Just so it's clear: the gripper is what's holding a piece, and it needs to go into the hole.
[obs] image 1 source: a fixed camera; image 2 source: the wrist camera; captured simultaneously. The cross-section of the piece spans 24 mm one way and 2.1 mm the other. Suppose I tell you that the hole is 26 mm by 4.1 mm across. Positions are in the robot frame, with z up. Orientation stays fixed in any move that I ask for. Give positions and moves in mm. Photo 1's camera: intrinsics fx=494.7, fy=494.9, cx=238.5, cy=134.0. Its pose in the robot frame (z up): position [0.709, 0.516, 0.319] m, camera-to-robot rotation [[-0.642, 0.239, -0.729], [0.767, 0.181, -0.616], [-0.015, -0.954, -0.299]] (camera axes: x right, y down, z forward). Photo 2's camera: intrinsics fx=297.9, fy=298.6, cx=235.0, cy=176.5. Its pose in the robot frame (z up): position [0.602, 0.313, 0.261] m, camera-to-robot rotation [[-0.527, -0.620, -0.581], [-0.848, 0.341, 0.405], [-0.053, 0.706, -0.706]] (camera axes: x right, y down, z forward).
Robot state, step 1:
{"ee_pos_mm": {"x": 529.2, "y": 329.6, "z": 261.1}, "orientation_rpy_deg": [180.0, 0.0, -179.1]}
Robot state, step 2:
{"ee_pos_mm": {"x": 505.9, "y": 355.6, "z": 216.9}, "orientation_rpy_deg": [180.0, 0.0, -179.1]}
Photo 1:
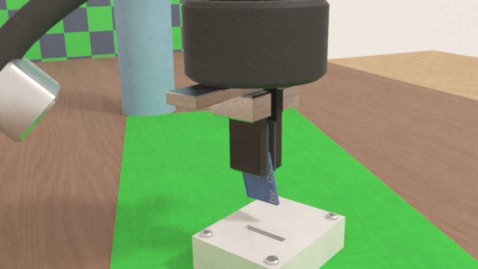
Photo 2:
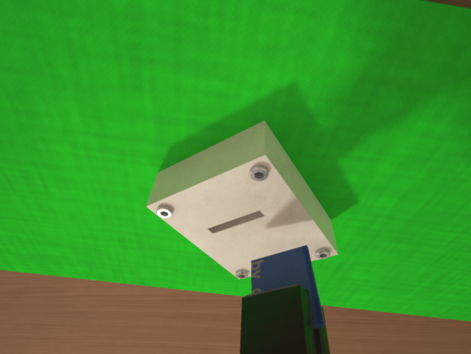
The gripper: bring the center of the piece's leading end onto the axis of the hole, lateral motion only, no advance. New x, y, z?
{"x": 521.1, "y": 367.9, "z": 216.9}

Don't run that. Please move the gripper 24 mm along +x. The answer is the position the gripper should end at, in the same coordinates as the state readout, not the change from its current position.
{"x": 529.9, "y": 355.6, "z": 216.9}

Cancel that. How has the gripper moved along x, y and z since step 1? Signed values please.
{"x": -23.3, "y": 26.0, "z": -44.2}
